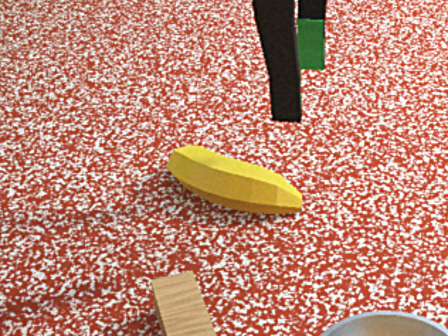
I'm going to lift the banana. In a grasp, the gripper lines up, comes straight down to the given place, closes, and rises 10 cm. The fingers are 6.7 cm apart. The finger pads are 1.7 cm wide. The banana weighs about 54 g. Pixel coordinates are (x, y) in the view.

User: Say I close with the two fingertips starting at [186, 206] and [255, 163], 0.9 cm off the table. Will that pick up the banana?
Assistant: Yes
